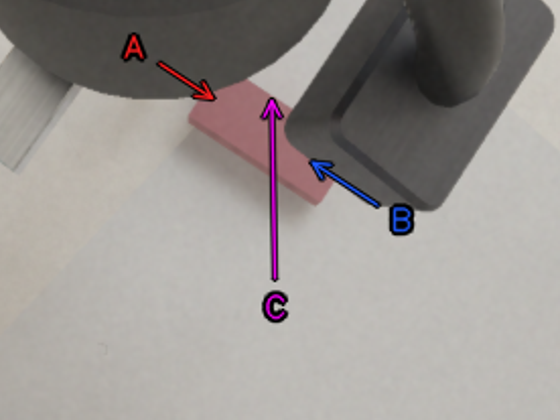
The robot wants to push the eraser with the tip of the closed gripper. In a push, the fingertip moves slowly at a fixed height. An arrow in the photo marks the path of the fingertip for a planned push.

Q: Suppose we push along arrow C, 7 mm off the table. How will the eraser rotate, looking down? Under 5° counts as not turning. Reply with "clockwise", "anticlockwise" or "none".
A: anticlockwise
